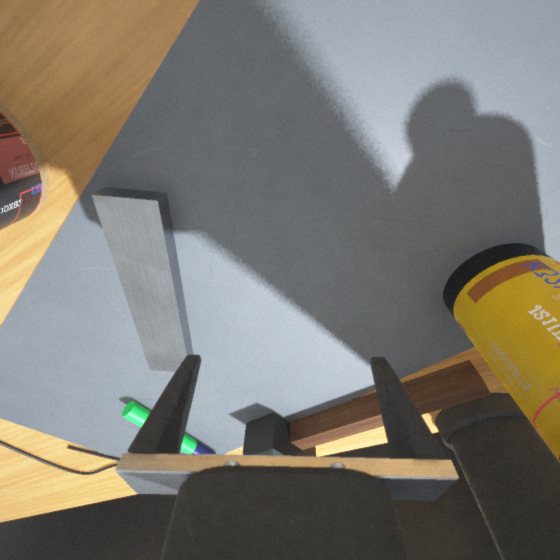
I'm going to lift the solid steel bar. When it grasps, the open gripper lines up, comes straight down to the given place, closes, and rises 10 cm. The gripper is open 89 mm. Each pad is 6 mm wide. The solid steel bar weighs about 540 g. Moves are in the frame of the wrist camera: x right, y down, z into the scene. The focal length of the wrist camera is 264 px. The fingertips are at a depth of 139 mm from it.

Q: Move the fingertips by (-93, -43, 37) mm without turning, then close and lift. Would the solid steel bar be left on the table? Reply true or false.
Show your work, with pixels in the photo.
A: Open fingertips: (78, 277) and (210, 278)
Their height above the table: 8 mm
Way in: clear.
The fingers overlap it by 6 mm from their tips.
Width at the pads: 34 mm
Once gripped, the pads press on it head-on.
Weight: about 540 g
Center of mass: (156, 299), 20 mm horizontally from the middle of where it's gripped
The pads can hold that.
Answer: false

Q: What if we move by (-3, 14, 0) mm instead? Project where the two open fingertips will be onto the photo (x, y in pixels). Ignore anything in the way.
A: (195, 384) and (364, 387)

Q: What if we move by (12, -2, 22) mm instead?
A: (230, 344) and (377, 345)

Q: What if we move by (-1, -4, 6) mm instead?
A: (202, 346) and (364, 348)

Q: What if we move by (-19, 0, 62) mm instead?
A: (200, 333) and (317, 335)

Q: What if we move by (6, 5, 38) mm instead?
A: (226, 348) and (359, 350)

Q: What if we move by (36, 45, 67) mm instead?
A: (272, 390) and (386, 392)

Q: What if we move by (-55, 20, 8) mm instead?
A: (107, 389) and (266, 392)

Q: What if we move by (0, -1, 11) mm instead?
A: (206, 349) and (363, 351)
